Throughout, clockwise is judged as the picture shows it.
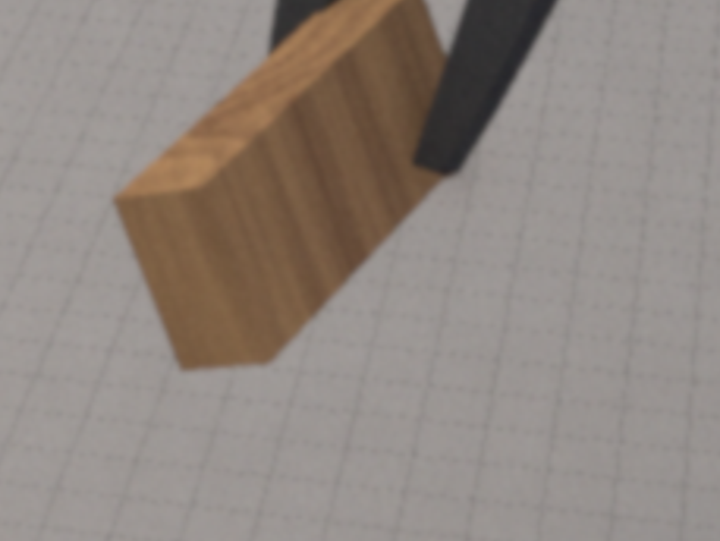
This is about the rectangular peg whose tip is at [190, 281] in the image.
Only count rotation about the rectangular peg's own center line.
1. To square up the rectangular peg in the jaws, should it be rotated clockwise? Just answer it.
yes

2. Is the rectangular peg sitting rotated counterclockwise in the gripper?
yes
